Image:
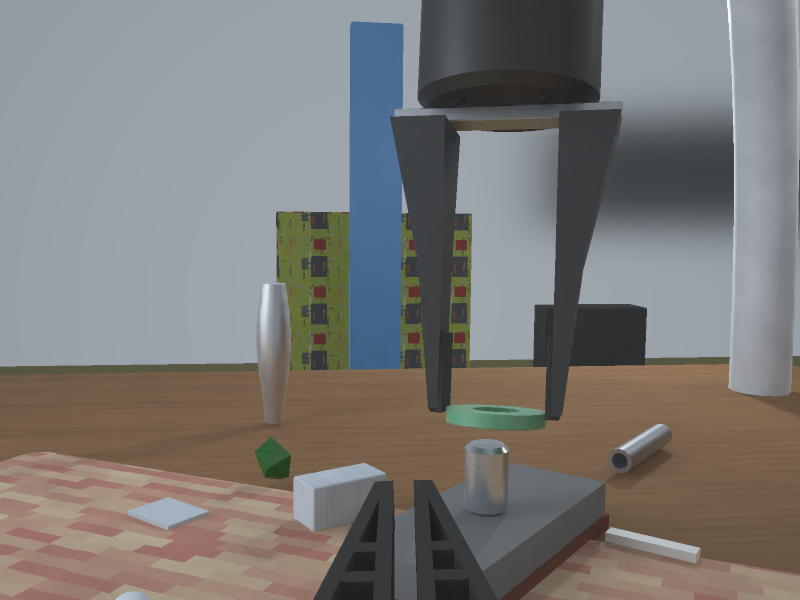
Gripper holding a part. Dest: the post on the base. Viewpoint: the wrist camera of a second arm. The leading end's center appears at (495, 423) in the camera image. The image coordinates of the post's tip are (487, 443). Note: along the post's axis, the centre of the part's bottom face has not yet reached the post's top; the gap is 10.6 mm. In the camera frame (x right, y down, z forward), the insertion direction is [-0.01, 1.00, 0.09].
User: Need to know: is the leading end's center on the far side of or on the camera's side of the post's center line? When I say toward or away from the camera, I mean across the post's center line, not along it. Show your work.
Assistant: Leading end at (495, 423), post at (487, 443)
Gap along the axis ≈ 10.6 mm
Pushed straight on, it lands at (495, 448)
Its miss has a component of 4.6 px towards the camera
Scale that way ≈ 0.67 px/mm
Offset = 4.6 / 0.67 = 6.9 mm
Answer: camera's side

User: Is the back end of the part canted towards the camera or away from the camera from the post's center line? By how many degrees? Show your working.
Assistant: If it were straight, the part would be seen about 76° from end-on
It's seen about 84° from end-on
Its back end leans 84 - 76 = 8° away from the camera, so its leading end points towards the camera
Answer: 8° away

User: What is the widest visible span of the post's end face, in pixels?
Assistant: 35

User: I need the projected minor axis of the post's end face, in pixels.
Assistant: 10

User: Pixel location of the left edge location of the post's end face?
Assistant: (469, 442)

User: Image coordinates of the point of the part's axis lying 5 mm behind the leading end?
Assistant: (496, 411)

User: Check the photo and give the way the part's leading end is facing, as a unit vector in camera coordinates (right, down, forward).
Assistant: [-0.04, 1.00, -0.04]

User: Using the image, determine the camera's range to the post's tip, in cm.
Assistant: 33.2 cm

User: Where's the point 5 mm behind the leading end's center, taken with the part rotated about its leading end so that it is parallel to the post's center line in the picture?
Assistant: (495, 412)
